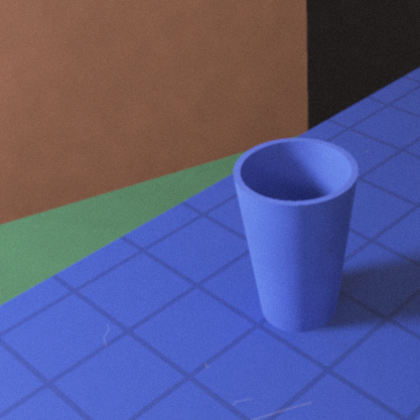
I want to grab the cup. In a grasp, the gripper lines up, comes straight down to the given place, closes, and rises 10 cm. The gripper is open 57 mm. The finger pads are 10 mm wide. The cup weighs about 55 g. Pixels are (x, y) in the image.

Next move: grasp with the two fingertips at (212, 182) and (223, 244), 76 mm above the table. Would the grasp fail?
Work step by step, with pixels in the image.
Way in: clear.
Between the pads: nothing. They close 5 mm to the side of it.
Answer: Yes
